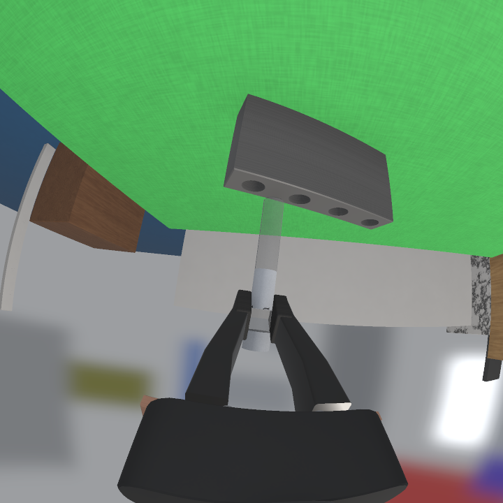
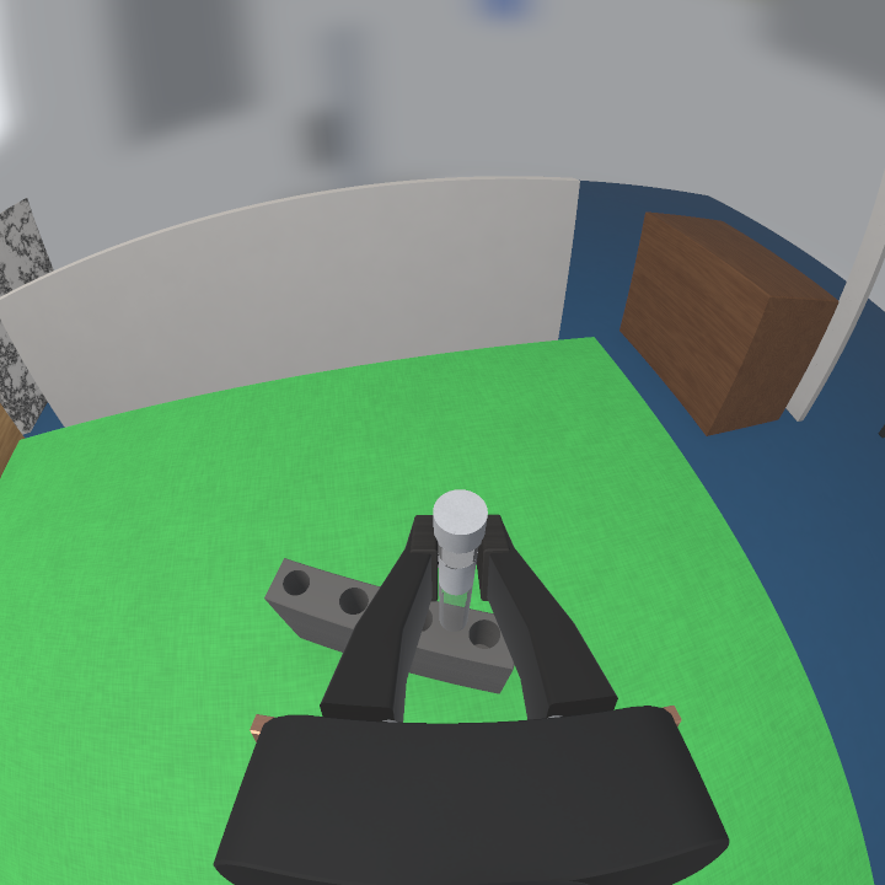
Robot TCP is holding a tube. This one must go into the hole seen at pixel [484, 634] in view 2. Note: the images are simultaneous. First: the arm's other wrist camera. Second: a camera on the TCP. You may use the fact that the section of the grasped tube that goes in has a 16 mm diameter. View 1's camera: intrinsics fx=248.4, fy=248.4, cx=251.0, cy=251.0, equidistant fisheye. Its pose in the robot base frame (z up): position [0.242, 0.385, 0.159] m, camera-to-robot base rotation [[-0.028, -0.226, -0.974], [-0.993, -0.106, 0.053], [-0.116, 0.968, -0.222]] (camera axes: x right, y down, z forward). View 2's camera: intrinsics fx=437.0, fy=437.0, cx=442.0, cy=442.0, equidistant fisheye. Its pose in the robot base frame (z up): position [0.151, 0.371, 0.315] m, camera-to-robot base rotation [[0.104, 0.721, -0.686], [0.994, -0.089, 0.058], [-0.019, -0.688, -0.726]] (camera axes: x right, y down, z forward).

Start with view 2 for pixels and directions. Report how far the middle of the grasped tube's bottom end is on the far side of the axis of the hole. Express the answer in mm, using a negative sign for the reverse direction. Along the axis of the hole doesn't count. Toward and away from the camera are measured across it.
+5.2

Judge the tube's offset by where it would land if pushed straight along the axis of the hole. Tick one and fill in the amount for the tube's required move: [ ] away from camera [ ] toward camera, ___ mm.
Toward camera, 5.2 mm

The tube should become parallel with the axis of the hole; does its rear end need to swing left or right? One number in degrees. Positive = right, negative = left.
-1
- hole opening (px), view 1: [253, 186]
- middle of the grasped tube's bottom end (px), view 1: [274, 200]
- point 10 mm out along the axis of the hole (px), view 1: [251, 197]
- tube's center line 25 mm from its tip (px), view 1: [270, 230]
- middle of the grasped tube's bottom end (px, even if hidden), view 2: [453, 619]
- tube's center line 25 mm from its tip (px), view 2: [454, 603]
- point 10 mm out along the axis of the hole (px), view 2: [485, 628]
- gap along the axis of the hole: 6.3 mm
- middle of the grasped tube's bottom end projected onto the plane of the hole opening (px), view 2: [453, 622]
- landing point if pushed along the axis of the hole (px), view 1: [274, 193]
